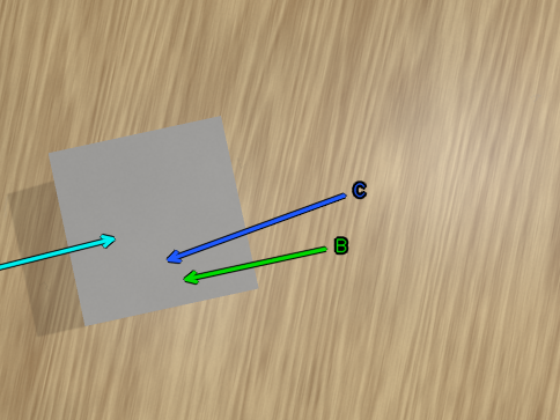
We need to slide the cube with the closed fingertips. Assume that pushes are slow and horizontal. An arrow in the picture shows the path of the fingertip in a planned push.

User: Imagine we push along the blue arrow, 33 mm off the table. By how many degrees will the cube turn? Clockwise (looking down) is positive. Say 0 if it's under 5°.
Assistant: 29
